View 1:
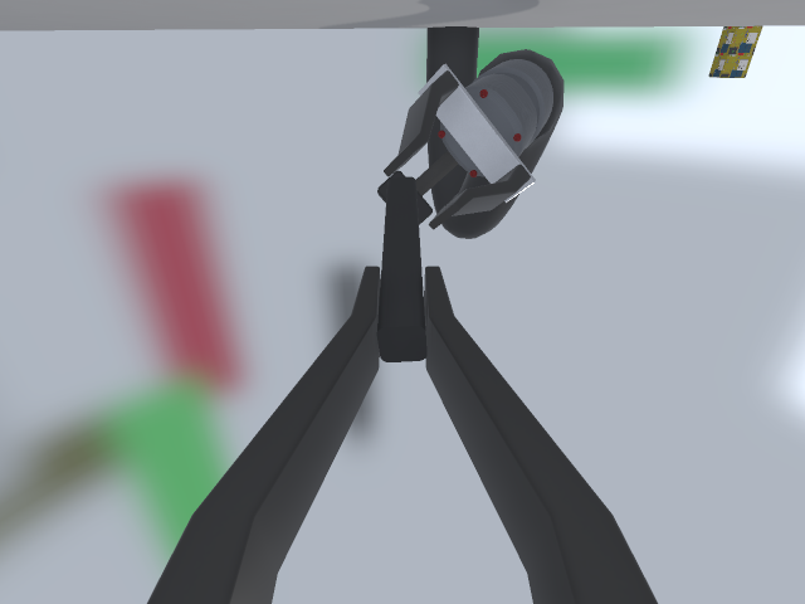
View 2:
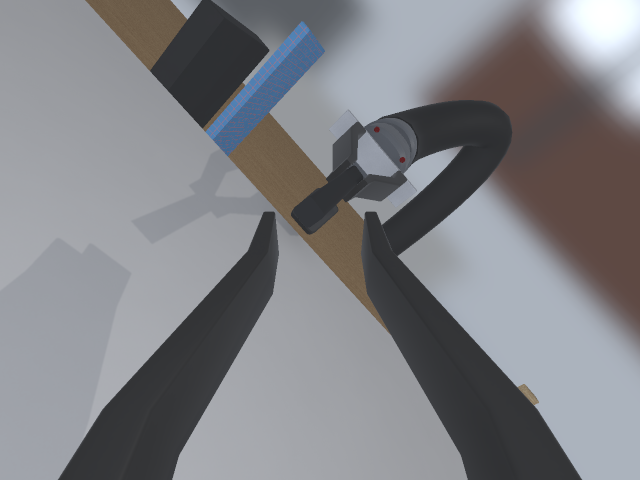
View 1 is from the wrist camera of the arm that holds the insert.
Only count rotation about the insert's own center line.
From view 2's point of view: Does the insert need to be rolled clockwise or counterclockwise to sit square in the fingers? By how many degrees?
counterclockwise, 5°

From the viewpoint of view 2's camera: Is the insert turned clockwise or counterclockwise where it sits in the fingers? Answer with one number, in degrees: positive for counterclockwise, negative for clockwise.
-5

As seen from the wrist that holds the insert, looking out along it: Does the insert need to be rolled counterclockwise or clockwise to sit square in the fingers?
clockwise

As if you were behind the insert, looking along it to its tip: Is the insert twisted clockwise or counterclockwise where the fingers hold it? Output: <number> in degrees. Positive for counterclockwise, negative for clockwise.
5
